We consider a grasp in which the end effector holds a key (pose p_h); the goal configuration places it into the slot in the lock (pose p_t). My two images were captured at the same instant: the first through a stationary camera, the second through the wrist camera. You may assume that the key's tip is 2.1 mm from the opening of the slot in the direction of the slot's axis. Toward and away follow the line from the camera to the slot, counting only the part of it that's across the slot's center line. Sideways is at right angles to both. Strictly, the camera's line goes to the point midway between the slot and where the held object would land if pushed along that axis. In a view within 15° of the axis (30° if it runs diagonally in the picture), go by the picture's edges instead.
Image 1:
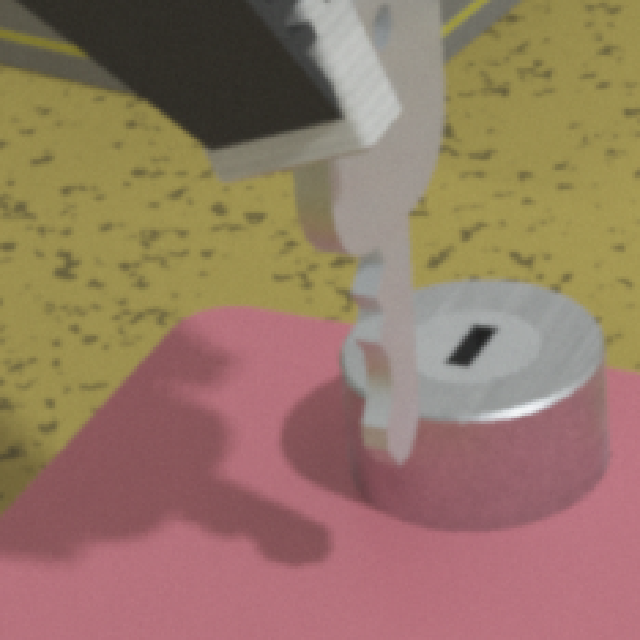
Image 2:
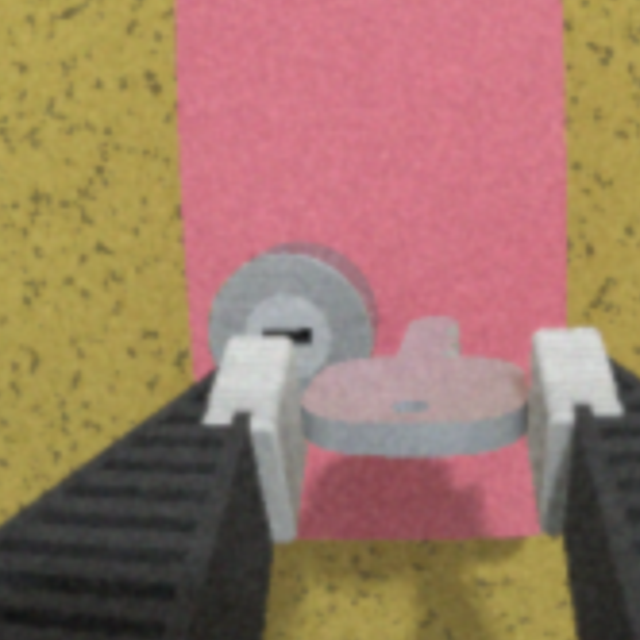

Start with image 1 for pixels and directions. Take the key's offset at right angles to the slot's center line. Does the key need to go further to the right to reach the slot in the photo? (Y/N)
Y
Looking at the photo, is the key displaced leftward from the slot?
Yes
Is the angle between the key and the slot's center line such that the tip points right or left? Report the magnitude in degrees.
Left, 1°
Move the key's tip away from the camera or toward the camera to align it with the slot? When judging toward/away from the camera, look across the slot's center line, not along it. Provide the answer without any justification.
Away
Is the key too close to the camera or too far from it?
Too close
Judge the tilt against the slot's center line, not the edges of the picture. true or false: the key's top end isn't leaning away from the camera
false
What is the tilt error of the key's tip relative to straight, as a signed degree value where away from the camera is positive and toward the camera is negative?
-2°
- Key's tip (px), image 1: [392, 457]
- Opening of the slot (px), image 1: [471, 346]
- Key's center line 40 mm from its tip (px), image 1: [366, 68]
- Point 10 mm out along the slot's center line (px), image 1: [465, 259]
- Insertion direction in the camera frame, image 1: [0.06, 0.80, 0.60]
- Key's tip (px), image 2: [438, 324]
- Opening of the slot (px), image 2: [287, 337]
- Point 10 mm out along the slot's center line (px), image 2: [275, 353]
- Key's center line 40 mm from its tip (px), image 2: [415, 409]
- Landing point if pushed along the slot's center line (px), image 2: [438, 321]
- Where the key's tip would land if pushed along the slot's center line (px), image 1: [394, 476]
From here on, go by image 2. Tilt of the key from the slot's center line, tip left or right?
Right
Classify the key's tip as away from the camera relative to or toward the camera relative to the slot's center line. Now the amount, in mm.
Toward, 11.8 mm
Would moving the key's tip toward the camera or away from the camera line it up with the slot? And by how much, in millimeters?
Away, 11.8 mm
